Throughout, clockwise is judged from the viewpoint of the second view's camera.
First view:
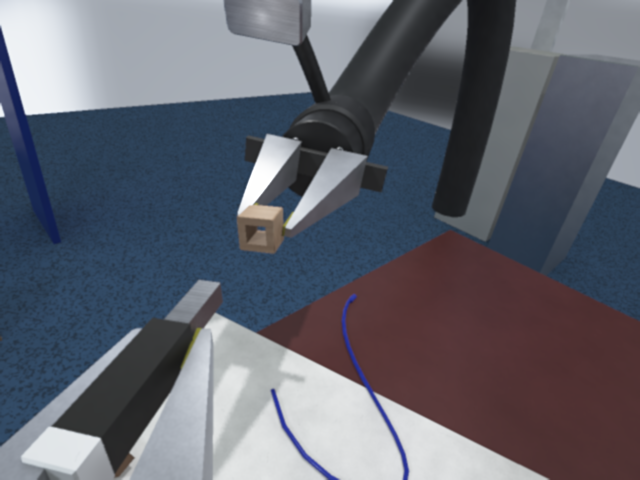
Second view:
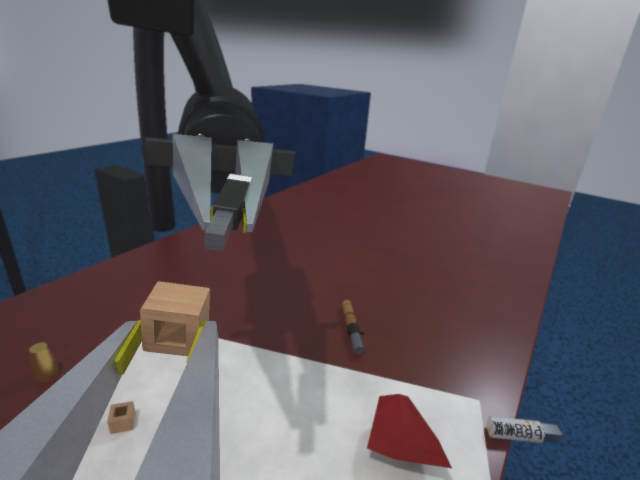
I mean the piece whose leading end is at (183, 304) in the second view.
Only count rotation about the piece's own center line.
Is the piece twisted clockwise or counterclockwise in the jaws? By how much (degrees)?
9° clockwise
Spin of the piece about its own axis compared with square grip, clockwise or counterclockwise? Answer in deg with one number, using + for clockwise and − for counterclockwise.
9
